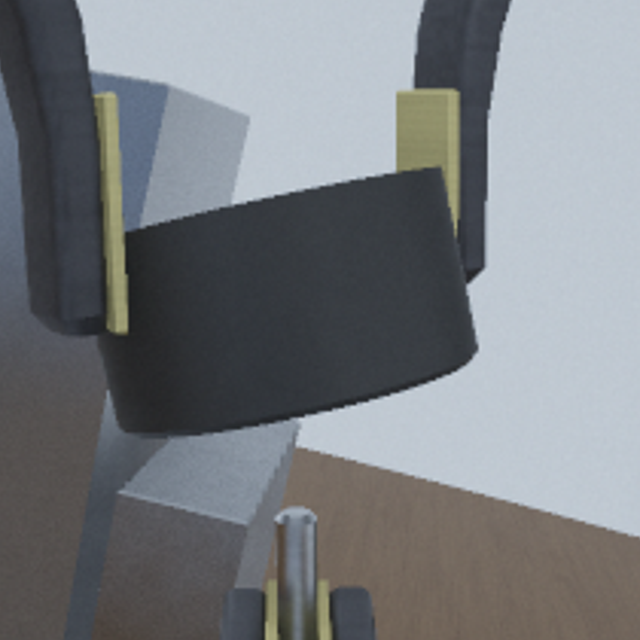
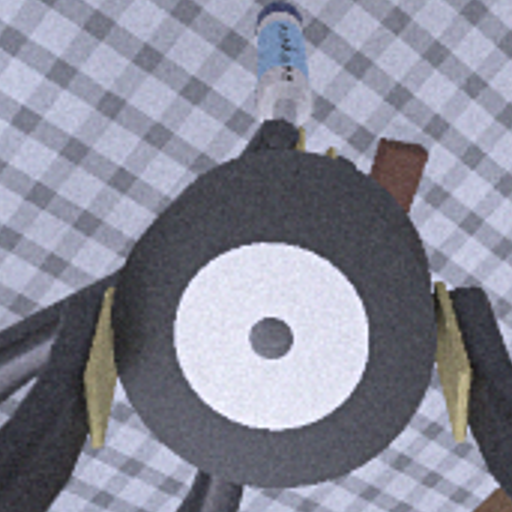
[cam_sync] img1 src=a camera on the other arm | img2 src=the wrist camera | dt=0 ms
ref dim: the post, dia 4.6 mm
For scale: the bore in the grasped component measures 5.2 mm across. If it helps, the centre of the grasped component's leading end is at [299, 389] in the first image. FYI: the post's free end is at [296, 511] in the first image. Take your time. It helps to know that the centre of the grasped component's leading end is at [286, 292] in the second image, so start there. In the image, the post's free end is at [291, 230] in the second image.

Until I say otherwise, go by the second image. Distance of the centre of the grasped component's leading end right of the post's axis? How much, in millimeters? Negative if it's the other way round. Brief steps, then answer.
Leading end at [286, 292], post at [291, 230]
Gap along the axis ≈ 14.4 mm
Pushed straight on, it lands at [284, 246]
Its miss has a component of 8.0 px left
Scale that way ≈ 7.07 px/mm
Offset = 8.0 / 7.07 = 1.1 mm
Final answer: -1.1
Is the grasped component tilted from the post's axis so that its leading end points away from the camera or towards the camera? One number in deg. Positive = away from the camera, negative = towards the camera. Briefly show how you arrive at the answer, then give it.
Leading end at [286, 292]
10 mm back along its center line: [279, 314]
If it were straight, that would be at [288, 329]
The difference has a component of 14.3 px towards the camera
At about 7.15 px/mm, that's 14.3 / 7.15 = 2.0 mm
Its rear end leans asin(2.0 / 10) = 12° that way, so its leading end points away from the camera
Final answer: 12
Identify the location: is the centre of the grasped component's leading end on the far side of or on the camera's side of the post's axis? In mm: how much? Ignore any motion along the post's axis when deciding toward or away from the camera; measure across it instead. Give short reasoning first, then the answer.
The second image: leading end at [286, 292], post at [291, 230]
The first image: leading end at [299, 389], post at [296, 511]
Let g be the gap along the axis, d the offset away from the second image's camera, and s the offset to the right in the second image
s ≈ -1.1 mm
In the second image it looks 8.0 mm out along the axis: 0.41 g + 0.91 d + 0.01 s = 8.0
In the first image it looks 12.7 mm out along the axis: 0.94 g - 0.27 d + 0.2 s = 12.7
Solving: g = 14.4 mm, d = 2.3 mm
Final answer: far side, 2.3 mm
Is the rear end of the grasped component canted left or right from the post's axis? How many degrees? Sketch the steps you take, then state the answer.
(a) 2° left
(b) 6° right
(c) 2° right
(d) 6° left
Leading end at [286, 292]
10 mm back along its center line: [279, 314]
If it were straight, that would be at [288, 329]
The difference has a component of 8.1 px left
At about 8.14 px/mm, that's 8.1 / 8.14 = 1.0 mm
Its rear end leans asin(1.0 / 10) = 6° that way, so its leading end points right
Final answer: d
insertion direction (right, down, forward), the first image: [0.02, 0.91, 0.42]
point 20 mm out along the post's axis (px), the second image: [295, 295]
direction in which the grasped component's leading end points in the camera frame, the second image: [0.14, -0.29, 0.95]
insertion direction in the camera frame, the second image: [0.03, -0.47, 0.88]
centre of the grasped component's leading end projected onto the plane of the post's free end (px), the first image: [300, 519]
